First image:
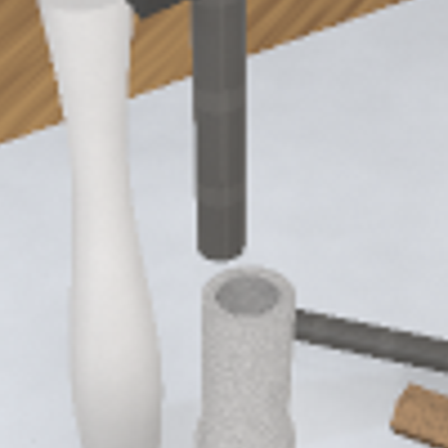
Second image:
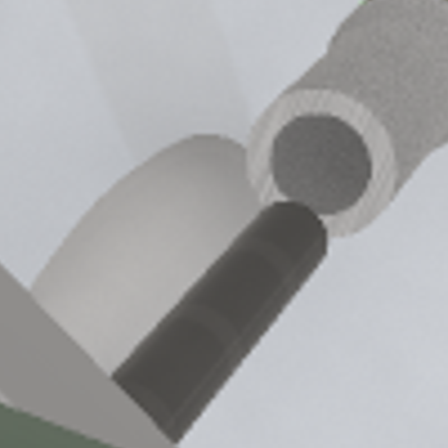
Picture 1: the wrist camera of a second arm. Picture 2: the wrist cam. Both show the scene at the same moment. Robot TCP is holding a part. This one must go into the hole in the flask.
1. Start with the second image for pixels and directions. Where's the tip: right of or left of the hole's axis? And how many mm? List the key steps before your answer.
Tip at [290, 238], hole at [320, 164]
Gap along the axis ≈ 11.3 mm
Pushed straight in, it lands at [317, 207]
Its miss has a component of 1.9 px left
Scale that way ≈ 8.1 px/mm
Offset = 1.9 / 8.1 = 0.2 mm
Answer: left, 0.2 mm

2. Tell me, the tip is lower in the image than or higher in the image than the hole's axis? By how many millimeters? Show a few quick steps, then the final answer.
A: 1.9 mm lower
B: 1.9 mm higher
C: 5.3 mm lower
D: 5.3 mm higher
Tip at [290, 238], hole at [320, 164]
Gap along the axis ≈ 11.3 mm
Pushed straight in, it lands at [317, 207]
Its miss has a component of 42.6 px down in the image
Scale that way ≈ 7.98 px/mm
Offset = 42.6 / 7.98 = 5.3 mm
Answer: C

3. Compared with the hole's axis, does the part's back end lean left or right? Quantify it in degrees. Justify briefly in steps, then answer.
Tip at [290, 238]
30 mm back along its center line: [204, 338]
If it were straight, that would be at [204, 335]
The difference has a component of 0.1 px right
At about 9.3 px/mm, that's 0.1 / 9.3 = 0.0 mm
Its back end leans asin(0.0 / 30) = 0° that way
Answer: 0°
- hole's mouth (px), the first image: [248, 295]
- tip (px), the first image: [221, 246]
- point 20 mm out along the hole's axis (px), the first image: [249, 211]
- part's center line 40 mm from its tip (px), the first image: [218, 55]
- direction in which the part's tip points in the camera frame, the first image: [0.11, 0.66, 0.75]
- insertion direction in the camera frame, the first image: [0.10, 0.66, 0.75]
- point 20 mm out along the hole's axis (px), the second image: [269, 219]
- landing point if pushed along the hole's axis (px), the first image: [221, 293]
